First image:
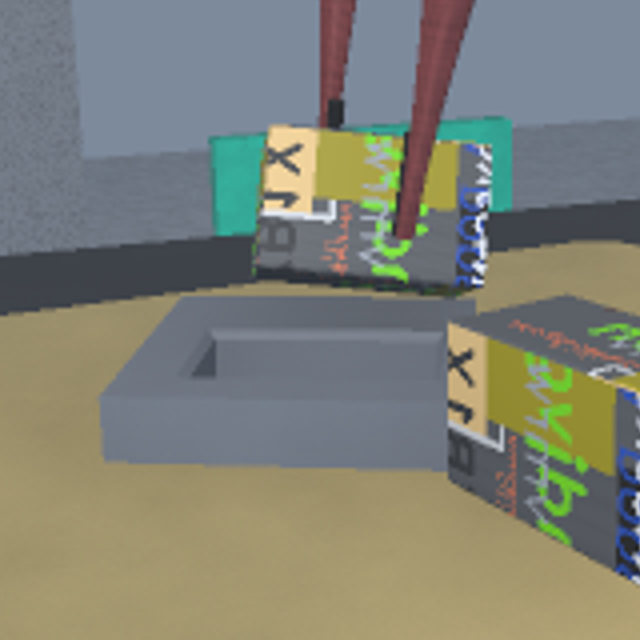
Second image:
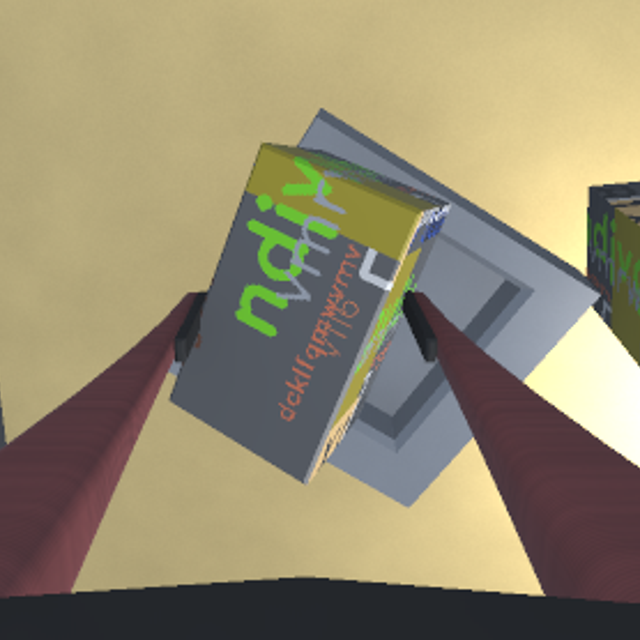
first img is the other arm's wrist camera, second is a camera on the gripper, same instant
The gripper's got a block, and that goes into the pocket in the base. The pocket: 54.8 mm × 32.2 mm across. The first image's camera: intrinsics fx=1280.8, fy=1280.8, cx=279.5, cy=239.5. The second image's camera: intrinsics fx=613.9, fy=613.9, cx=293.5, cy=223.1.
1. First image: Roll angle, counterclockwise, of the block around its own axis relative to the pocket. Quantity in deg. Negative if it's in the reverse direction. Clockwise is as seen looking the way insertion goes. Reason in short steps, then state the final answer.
Across its leading end, its midline runs from (257, 274) to (466, 293)
Matched to the pocket, that would run from (258, 276) to (468, 291)
So it's rolled about 13° counterclockwise
Final answer: 13

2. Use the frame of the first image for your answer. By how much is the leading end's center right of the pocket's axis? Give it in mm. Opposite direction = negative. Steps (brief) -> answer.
Leading end at (362, 283), pocket at (316, 353)
Gap along the axis ≈ 10.3 mm
Pushed straight in, it lands at (363, 323)
Its miss has a component of 47.5 px right
Scale that way ≈ 4.16 px/mm
Offset = 47.5 / 4.16 = 11.4 mm
Final answer: 11.4

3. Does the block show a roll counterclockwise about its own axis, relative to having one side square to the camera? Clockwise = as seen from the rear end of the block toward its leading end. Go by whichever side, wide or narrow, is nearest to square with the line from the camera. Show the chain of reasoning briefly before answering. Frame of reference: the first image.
Across its leading end, its midline runs from (257, 274) to (466, 293)
Square to the camera, that would run from (257, 275) to (468, 291)
So it's rolled about 8° counterclockwise
Final answer: yes

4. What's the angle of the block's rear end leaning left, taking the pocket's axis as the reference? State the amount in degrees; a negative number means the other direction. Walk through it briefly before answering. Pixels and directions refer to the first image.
Leading end at (362, 283)
30 mm back along its center line: (371, 164)
If it were straight, that would be at (359, 164)
The difference has a component of 12.5 px right
At about 4.07 px/mm, that's 12.5 / 4.07 = 3.1 mm
Its rear end leans asin(3.1 / 30) = 6° that way, so its leading end points left
Final answer: -6

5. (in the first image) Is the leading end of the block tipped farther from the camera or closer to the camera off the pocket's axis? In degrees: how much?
closer, 21°

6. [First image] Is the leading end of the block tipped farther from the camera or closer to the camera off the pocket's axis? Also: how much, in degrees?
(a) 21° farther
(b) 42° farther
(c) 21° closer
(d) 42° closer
c

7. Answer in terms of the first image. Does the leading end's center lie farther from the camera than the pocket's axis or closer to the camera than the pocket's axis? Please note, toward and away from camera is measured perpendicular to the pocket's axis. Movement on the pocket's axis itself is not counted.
farther

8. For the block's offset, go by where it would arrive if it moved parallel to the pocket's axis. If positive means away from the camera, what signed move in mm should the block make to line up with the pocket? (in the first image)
-22.7 mm

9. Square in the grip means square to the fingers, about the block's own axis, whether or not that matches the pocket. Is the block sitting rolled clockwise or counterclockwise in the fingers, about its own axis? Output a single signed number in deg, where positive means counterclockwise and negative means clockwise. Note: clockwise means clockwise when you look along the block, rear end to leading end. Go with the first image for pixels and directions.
-22
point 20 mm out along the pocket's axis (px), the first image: (313, 269)
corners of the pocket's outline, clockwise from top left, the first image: (214, 331), (437, 333), (432, 377), (185, 374)
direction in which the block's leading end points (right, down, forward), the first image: [-0.08, 0.99, -0.13]
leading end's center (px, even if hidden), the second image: (341, 284)
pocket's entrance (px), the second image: (402, 341)
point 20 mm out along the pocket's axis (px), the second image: (409, 386)
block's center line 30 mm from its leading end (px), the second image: (292, 310)
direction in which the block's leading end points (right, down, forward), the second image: [0.37, -0.07, 0.93]
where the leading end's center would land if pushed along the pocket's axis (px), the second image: (342, 267)
